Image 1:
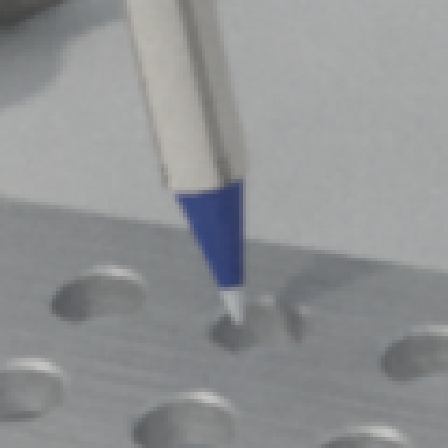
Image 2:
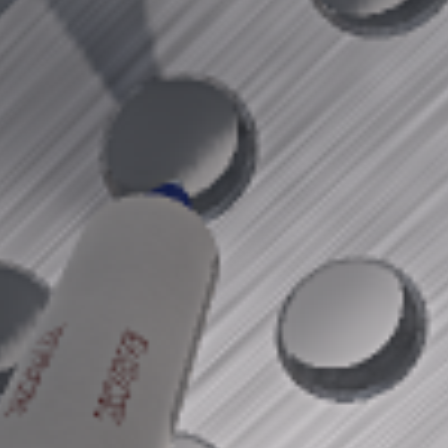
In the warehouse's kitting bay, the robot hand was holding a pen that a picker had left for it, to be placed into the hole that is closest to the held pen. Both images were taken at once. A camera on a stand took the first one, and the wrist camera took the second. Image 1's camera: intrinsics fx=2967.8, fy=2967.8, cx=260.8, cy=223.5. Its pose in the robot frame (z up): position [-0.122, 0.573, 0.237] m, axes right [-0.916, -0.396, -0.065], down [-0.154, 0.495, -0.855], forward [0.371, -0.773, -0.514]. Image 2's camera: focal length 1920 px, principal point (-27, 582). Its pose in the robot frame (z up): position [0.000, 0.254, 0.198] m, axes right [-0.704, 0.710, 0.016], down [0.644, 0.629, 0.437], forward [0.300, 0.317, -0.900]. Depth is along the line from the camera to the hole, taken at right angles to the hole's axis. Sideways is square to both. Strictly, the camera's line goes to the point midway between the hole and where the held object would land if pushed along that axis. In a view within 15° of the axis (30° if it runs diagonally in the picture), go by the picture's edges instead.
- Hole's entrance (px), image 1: (259, 324)
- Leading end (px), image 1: (239, 321)
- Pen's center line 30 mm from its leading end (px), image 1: (188, 94)
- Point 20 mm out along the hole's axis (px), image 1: (249, 185)
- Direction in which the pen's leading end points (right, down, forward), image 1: [0.20, 0.92, 0.34]
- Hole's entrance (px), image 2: (179, 151)
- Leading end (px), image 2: (176, 185)
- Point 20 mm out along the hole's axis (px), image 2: (208, 214)
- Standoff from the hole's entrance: 1.2 mm
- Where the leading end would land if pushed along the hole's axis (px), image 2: (175, 181)
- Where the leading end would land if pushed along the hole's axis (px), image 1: (240, 329)
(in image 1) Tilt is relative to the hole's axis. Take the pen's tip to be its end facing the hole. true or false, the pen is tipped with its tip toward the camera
true
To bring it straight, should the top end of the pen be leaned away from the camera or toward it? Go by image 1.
Lean it 11 degrees toward the camera.
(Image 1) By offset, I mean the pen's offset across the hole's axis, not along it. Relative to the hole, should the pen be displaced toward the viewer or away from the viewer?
Away from the viewer
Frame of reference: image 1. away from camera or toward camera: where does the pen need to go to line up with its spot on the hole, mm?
away from camera, 0.6 mm
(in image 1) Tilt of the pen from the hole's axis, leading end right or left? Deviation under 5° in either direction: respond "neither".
Right
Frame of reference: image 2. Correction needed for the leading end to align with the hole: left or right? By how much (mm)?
Right, 1.3 mm
